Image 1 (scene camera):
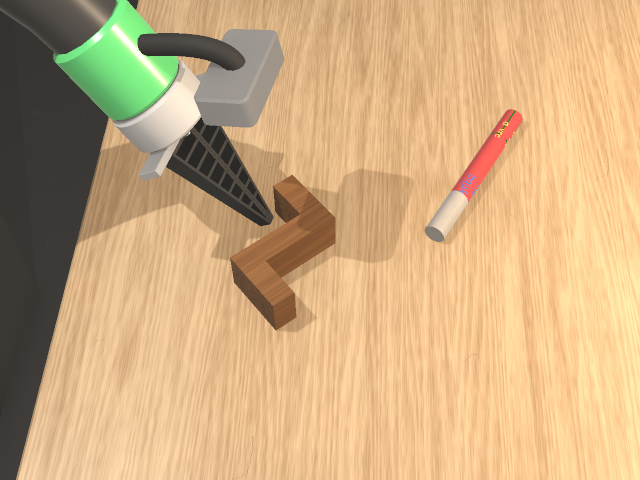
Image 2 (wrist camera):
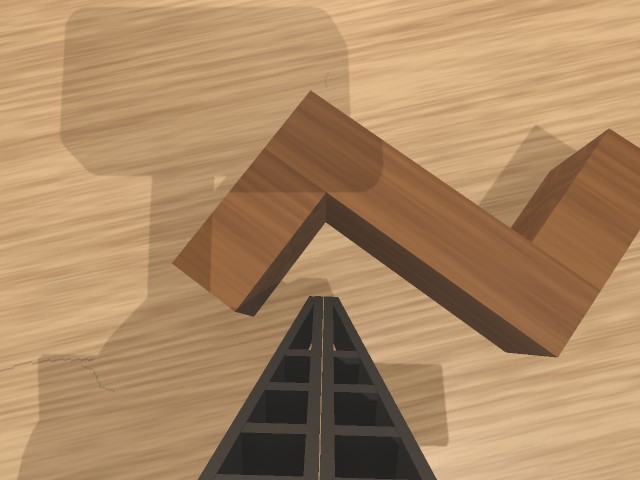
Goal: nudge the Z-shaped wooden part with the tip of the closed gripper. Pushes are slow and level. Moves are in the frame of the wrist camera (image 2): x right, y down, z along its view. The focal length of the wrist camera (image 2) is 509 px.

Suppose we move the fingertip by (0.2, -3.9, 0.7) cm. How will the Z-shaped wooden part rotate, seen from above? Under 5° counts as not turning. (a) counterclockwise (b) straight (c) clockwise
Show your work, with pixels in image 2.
The push goes from (323, 313) to (330, 166).
In image 2, it goes mostly up.
The center of mass is at (415, 231).
The push's line passes left of the center of mass.
Pushing up, left of the center of mass, turns it clockwise.
Answer: c

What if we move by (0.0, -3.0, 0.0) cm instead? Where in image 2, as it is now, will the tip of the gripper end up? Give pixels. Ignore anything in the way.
(323, 198)

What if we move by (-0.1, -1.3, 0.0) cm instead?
(320, 261)
